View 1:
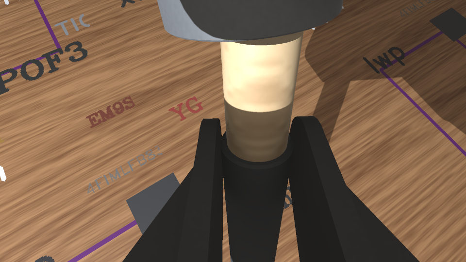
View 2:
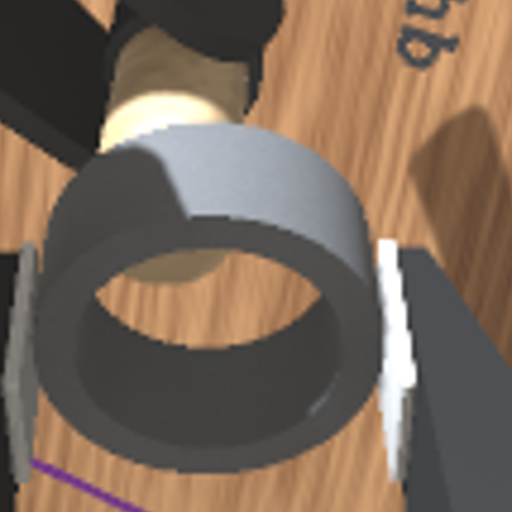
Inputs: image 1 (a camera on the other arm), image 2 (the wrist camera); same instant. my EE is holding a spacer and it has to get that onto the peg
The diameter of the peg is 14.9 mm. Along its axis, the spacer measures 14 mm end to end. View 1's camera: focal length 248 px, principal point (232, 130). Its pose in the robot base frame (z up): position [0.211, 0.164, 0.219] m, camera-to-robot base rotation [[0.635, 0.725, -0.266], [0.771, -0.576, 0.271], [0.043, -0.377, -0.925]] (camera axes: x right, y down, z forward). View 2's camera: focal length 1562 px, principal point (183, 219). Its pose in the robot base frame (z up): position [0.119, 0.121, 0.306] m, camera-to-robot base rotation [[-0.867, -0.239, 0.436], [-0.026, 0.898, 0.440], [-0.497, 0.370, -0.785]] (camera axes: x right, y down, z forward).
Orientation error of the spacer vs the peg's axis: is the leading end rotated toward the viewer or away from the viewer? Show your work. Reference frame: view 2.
Leading end at (207, 254)
10 mm back along its center line: (208, 322)
If it were straight, that would be at (199, 324)
The difference has a component of 3.3 px toward the viewer
At about 7.57 px/mm, that's 3.3 / 7.57 = 0.4 mm
Its back end leans asin(0.4 / 10) = 2° that way, so its leading end points away from the viewer
Answer: Away

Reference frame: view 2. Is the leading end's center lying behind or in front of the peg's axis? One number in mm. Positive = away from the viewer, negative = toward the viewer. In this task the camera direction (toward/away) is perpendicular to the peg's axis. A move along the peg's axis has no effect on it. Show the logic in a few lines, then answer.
View 2: leading end at (207, 254), peg at (158, 230)
View 1: leading end at (249, 14), peg at (261, 30)
Let g be the gap along the axis, d the offset away from view 2's camera, and s the offset to the right in view 2
s ≈ 5.1 mm
In view 2 it looks 1.7 mm out along the axis: 0.66 g + 0.75 d - 0.02 s = 1.7
In view 1 it looks 2.8 mm out along the axis: 0.95 g + 0.18 d + 0.24 s = 2.8
Solving: g = 1.4 mm, d = 1.1 mm
Answer: 1.1

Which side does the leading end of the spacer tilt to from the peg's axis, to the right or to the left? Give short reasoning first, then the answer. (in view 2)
Leading end at (207, 254)
10 mm back along its center line: (208, 322)
If it were straight, that would be at (199, 324)
The difference has a component of 8.0 px to the right
At about 10.56 px/mm, that's 8.0 / 10.56 = 0.8 mm
Its back end leans asin(0.8 / 10) = 5° that way, so its leading end points to the left
Answer: Left
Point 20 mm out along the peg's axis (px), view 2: (137, 374)
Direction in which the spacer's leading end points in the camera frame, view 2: [0.01, -0.62, 0.78]
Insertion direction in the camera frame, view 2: [0.09, -0.65, 0.76]
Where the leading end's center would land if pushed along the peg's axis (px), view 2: (208, 244)
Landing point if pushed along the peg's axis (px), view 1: (249, 22)

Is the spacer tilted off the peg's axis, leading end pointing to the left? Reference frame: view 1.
No

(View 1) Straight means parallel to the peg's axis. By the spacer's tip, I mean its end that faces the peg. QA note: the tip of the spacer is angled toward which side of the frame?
Right
